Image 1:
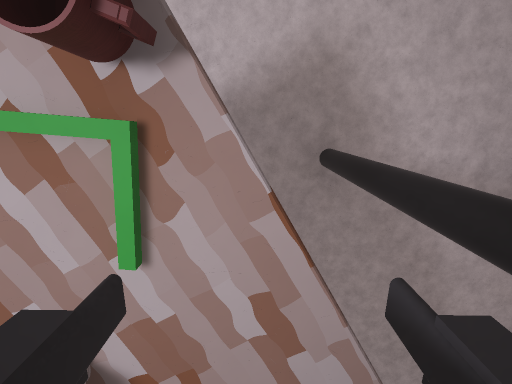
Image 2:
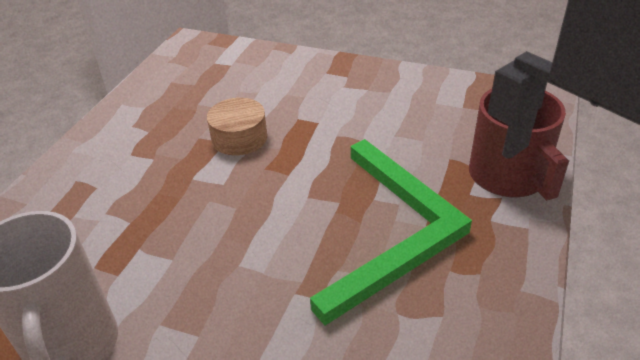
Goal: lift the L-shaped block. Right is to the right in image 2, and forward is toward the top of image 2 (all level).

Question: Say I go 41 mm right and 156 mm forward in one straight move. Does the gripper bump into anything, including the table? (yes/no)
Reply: no
